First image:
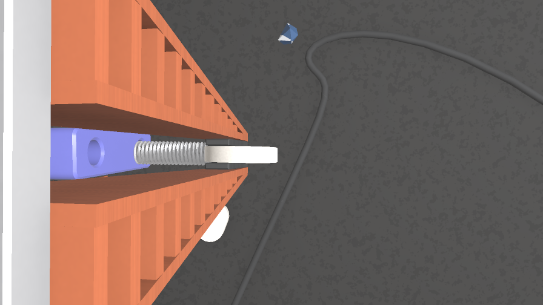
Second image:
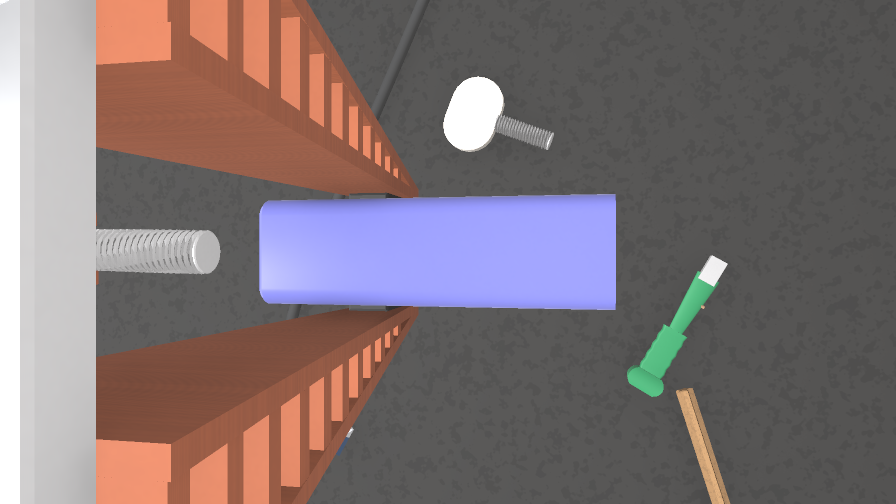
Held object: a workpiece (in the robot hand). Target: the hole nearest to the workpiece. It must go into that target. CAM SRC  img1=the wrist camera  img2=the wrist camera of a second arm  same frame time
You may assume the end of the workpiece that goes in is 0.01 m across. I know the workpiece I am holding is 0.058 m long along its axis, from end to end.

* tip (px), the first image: (138, 152)
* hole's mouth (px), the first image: (96, 152)
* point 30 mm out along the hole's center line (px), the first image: (164, 152)
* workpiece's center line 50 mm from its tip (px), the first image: (257, 154)
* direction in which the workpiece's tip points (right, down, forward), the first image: [-1.00, -0.02, 0.07]
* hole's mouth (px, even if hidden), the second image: (291, 252)
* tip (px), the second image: (208, 252)
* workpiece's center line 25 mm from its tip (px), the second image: (113, 250)
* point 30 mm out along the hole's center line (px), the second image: (170, 252)
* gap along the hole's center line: 19.3 mm
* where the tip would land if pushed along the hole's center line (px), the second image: (288, 252)
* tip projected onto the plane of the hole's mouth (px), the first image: (94, 152)

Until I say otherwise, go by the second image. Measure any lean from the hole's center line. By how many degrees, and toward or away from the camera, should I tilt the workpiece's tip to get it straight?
2 degrees, away from the camera.

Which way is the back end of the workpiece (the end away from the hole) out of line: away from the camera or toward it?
Away from the camera

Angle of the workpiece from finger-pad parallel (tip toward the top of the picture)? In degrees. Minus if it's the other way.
-1

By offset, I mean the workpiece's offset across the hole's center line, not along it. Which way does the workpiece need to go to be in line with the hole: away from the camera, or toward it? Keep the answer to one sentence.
It needs to go away from the camera.

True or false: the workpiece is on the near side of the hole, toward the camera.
True
